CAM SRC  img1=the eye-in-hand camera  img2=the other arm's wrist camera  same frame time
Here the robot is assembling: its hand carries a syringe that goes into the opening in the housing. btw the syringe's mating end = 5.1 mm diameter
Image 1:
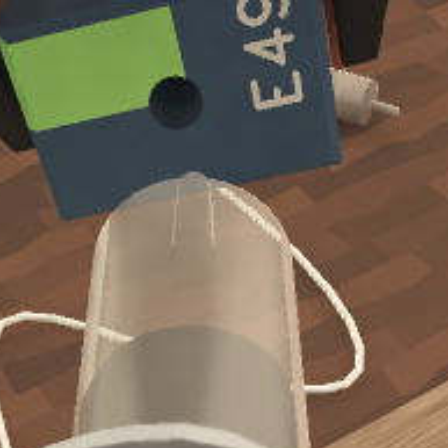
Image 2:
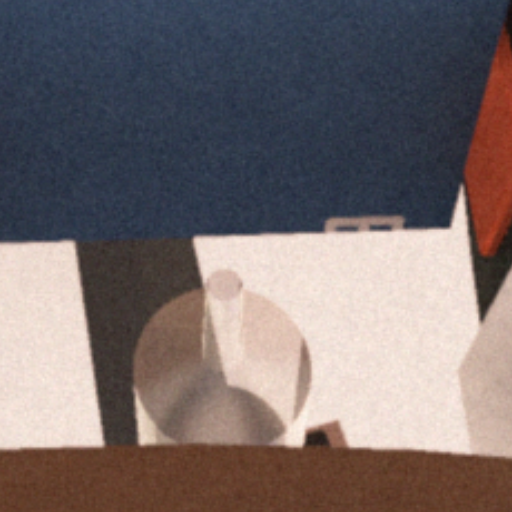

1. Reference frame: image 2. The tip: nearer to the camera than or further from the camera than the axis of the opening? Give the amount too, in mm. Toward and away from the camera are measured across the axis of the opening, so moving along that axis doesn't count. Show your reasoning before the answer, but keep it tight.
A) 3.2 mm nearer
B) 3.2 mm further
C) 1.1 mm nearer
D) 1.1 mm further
Image 2: tip at (224, 284), opening at (195, 124)
Image 1: tip at (193, 187), opening at (175, 103)
Let g be the gap along the axis, d the offset away from image 2's camera, and s the offset to the right in image 2
s ≈ 3.1 mm
In image 2 it looks 17.9 mm out along the axis: 0.66 g - 0.75 d + 0.02 s = 17.9
In image 1 it looks 9.2 mm out along the axis: 0.43 g + 0.85 d - 0.29 s = 9.2
Solving: g = 25.7 mm, d = -1.1 mm
So: C
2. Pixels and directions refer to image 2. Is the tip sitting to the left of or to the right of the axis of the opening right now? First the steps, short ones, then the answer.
Tip at (224, 284), opening at (195, 124)
Gap along the axis ≈ 25.7 mm
Pushed straight in, it lands at (227, 133)
Its miss has a component of 31.8 px to the right
Scale that way ≈ 10.3 px/mm
Offset = 31.8 / 10.3 = 3.1 mm
So: Right
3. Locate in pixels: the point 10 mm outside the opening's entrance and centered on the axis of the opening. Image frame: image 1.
(174, 139)
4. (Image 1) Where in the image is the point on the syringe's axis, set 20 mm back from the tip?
(192, 283)
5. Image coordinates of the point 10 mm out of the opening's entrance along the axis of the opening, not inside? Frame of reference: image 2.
(196, 188)
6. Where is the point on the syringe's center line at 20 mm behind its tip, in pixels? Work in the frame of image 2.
(222, 375)
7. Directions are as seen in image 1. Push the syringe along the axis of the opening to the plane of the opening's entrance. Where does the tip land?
(194, 89)
